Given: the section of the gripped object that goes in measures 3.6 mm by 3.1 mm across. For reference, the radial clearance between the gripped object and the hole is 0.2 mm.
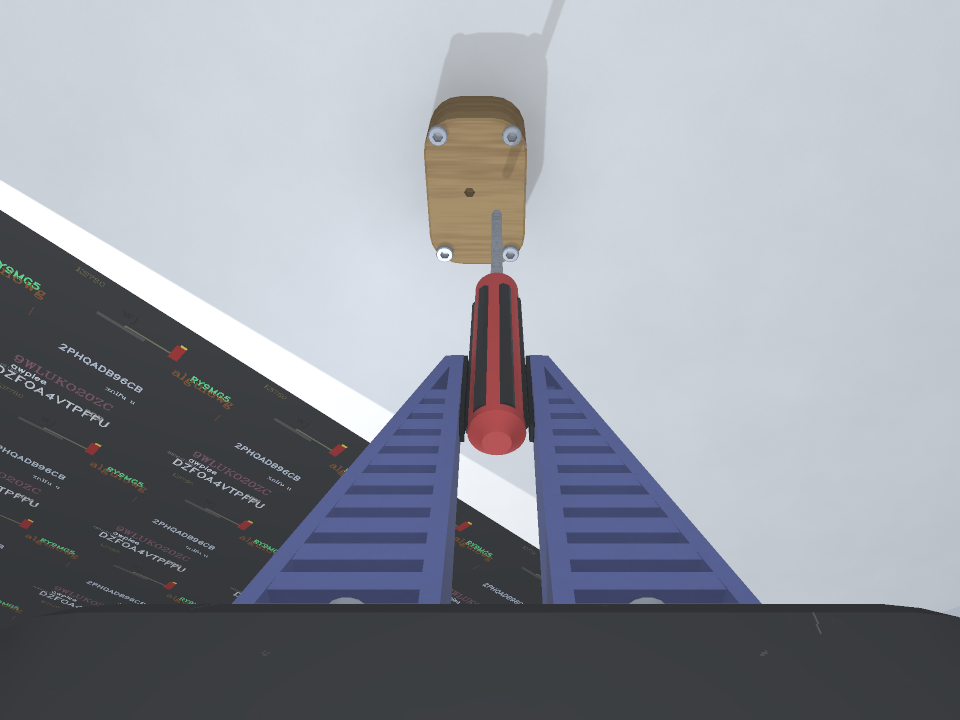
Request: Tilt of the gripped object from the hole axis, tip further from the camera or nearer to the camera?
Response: Further

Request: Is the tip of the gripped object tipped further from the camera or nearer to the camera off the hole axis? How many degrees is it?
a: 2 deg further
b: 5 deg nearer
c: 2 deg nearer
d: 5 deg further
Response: d

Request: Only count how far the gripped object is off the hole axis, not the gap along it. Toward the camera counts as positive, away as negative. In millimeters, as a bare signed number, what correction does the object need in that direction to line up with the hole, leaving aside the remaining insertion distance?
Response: 2.4

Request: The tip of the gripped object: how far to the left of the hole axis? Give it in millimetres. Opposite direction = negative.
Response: -10.1

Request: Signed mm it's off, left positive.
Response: -10.1 mm

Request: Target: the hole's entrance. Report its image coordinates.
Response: (469, 192)

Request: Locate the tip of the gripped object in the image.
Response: (496, 213)

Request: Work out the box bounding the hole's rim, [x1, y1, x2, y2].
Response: [464, 187, 474, 196]

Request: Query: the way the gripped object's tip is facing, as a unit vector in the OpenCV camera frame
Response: [0.00, -0.57, 0.82]

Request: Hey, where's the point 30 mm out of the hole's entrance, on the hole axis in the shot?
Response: (466, 230)

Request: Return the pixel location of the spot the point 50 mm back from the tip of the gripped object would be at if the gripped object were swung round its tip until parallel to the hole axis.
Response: (496, 290)

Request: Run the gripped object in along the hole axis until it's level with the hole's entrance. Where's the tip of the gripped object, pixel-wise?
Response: (496, 199)
